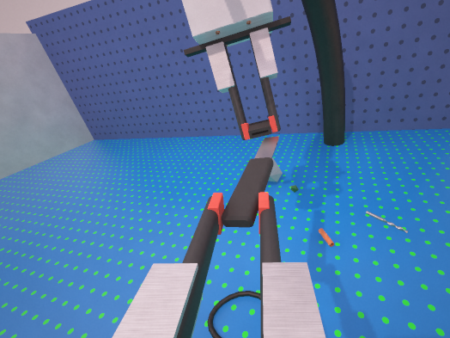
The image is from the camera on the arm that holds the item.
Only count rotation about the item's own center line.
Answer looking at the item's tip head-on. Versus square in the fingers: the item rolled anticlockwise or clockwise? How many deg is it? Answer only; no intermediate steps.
13 degrees clockwise
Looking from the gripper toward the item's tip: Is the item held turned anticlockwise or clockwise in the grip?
anticlockwise
